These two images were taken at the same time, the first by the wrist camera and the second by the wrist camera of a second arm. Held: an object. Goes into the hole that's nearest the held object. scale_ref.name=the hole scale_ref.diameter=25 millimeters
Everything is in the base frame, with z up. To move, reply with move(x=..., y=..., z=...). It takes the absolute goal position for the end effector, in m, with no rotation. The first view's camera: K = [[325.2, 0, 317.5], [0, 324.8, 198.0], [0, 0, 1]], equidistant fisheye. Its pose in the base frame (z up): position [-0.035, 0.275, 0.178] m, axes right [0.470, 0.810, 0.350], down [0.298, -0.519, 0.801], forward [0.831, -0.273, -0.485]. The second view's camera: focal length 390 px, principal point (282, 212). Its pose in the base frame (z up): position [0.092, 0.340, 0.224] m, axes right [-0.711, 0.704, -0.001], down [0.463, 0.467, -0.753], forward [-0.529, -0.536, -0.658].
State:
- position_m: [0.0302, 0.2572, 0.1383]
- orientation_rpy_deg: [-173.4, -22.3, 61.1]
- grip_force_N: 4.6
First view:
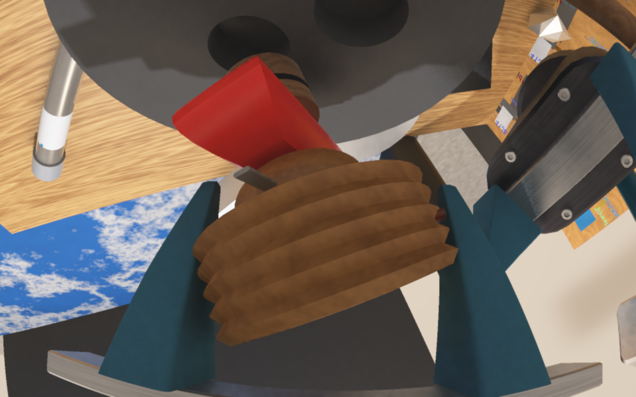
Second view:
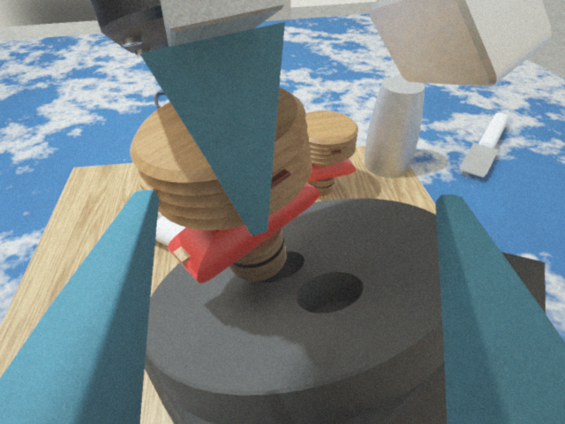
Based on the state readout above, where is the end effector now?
[0.0302, 0.2572, 0.1383]
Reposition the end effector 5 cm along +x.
move(x=0.0802, y=0.2572, z=0.1383)
